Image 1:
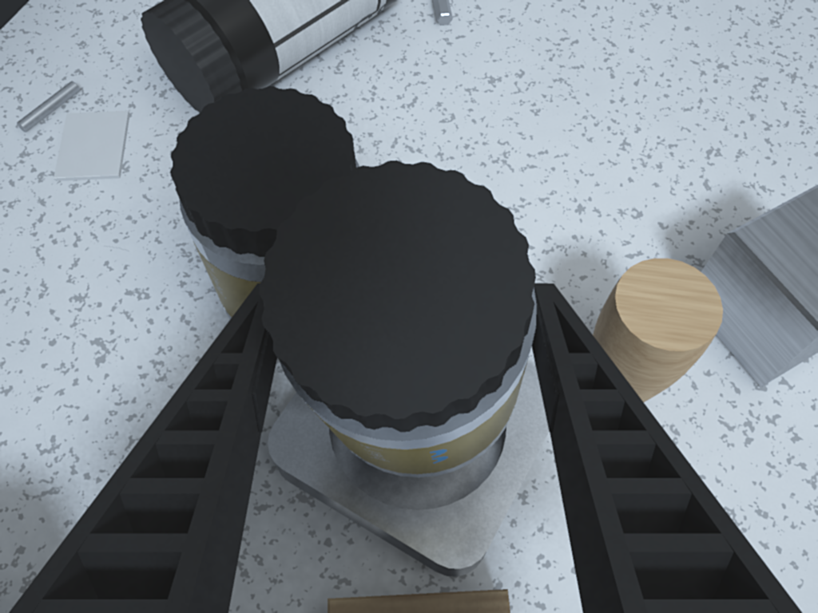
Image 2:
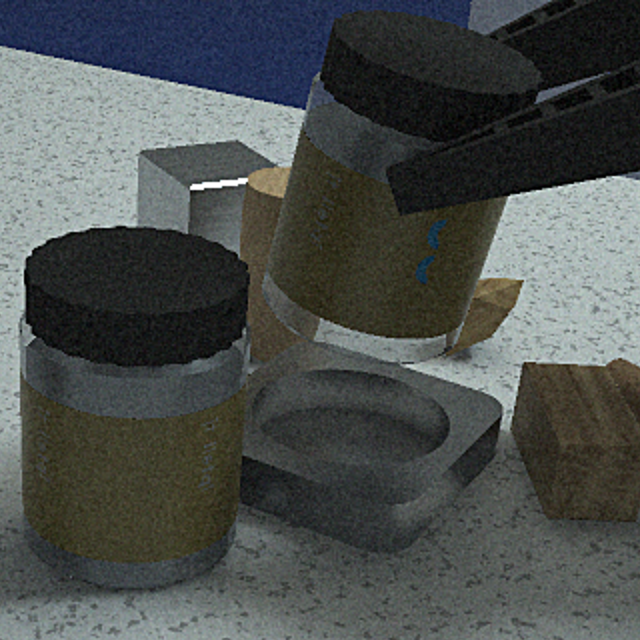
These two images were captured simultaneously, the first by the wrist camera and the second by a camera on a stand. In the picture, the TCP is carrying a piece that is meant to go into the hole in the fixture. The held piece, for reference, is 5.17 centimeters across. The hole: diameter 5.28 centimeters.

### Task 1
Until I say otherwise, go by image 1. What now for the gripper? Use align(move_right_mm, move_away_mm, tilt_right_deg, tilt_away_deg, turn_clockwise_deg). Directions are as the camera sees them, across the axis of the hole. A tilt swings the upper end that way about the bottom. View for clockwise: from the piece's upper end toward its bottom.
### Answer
align(0.0, -1.1, 4, 8, 0)
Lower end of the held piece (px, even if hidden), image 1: (419, 378)
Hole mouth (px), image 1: (417, 420)
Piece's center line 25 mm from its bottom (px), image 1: (412, 351)
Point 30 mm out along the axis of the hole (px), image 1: (419, 381)
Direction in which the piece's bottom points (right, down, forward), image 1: [0.08, 0.34, 0.94]
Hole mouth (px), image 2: (351, 414)
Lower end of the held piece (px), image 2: (359, 313)
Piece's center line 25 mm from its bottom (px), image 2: (385, 225)
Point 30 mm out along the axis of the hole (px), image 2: (363, 311)
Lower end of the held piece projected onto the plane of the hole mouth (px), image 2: (346, 414)
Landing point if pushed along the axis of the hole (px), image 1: (417, 416)
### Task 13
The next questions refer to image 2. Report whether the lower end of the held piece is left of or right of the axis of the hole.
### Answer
Left
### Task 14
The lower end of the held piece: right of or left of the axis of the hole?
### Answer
Left
